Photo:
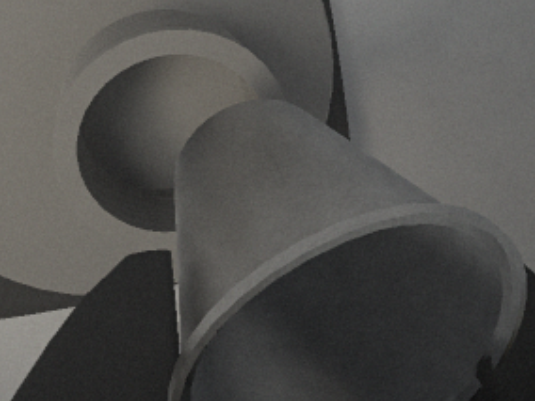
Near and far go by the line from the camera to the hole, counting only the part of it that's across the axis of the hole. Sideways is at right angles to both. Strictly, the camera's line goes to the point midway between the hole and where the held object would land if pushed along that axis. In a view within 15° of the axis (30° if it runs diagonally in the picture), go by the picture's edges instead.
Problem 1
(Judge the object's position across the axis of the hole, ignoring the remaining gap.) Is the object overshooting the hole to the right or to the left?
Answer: right

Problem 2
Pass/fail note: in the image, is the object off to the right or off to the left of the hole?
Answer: Off to the right

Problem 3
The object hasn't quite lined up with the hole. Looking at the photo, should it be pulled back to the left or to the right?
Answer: It should be pulled back to the left.
